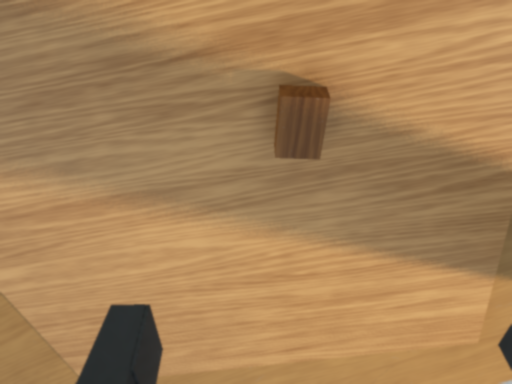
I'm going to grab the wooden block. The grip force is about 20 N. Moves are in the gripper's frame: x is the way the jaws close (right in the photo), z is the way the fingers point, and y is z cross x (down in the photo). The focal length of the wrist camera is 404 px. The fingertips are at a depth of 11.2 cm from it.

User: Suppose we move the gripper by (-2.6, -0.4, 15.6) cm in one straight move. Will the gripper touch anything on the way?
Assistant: Yes

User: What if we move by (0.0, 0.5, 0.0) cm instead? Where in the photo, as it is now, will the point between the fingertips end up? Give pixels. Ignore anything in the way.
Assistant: (331, 334)

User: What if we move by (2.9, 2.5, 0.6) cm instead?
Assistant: (413, 352)
